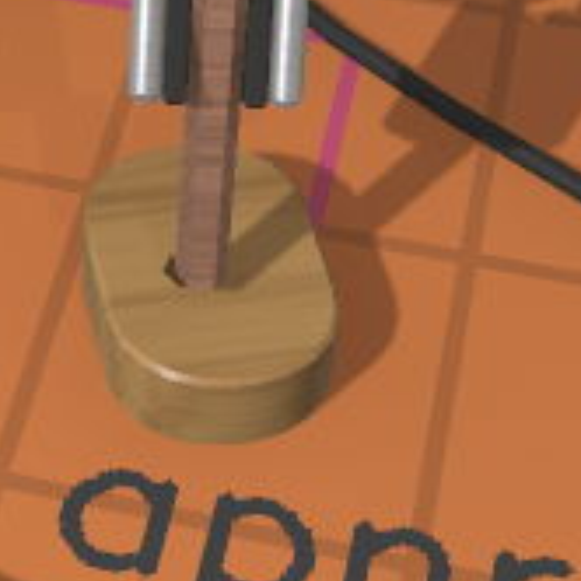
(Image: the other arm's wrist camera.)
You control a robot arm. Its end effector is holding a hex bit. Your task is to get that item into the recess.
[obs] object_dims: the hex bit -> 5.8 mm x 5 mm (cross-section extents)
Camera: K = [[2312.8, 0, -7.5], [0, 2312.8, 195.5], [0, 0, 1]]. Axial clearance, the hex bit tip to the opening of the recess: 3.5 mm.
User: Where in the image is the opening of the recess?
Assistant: [188, 268]

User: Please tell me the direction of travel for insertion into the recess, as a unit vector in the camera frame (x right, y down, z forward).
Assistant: [0.01, 0.70, 0.71]

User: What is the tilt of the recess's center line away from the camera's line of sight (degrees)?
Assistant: 43

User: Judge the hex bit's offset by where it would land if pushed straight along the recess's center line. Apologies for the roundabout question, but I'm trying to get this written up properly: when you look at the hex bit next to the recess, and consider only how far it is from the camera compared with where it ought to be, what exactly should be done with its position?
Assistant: Move it farther from the camera

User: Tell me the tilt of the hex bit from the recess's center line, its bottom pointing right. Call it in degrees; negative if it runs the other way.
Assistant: 0

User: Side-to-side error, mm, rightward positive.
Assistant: 1.4 mm

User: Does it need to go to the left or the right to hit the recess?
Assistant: left

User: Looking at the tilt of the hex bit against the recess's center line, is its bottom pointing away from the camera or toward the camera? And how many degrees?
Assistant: 2° toward
